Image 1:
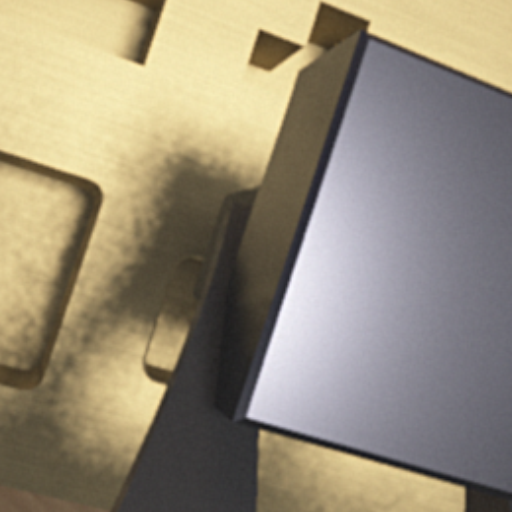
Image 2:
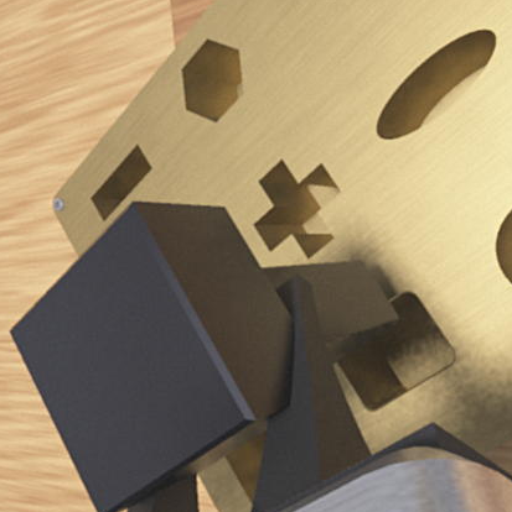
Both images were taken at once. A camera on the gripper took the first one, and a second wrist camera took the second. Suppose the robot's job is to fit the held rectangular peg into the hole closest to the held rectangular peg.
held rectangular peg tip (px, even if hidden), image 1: (282, 269)
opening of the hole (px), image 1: (242, 338)
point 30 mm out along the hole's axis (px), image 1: (272, 352)
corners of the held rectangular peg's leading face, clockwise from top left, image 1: (229, 199), (363, 246), (334, 337), (197, 293)
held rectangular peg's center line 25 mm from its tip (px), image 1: (314, 271)
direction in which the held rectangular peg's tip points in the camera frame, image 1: [-0.33, 0.01, 0.94]
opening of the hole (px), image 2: (388, 352)
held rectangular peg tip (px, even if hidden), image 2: (342, 316)
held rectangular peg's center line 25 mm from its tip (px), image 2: (302, 325)
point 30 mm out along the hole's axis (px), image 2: (349, 368)
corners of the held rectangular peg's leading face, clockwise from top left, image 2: (292, 314), (361, 263), (396, 318), (323, 366)
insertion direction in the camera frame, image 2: [0.55, -0.11, 0.83]
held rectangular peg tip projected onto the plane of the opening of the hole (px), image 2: (362, 311)
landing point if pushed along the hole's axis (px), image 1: (266, 267)
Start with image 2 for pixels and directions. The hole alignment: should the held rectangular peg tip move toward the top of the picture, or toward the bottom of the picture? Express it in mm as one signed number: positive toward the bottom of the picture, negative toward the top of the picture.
15.3
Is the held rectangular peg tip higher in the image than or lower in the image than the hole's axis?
higher
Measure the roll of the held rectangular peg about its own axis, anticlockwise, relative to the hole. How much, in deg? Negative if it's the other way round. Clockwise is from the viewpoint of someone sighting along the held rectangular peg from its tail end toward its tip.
-1
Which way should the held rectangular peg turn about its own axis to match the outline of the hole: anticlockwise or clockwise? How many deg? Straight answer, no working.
anticlockwise, 1°
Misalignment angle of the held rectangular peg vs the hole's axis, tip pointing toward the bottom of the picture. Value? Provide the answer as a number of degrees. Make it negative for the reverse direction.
0
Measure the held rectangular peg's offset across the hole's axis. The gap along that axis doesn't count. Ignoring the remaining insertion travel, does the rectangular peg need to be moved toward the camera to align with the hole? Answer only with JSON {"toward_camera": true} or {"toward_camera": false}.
{"toward_camera": true}
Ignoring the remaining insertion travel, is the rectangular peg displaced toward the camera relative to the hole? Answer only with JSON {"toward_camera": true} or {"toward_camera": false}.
{"toward_camera": false}
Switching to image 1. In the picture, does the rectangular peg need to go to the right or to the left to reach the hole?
It needs to go to the left.
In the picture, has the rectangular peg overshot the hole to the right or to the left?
It has overshot to the right.
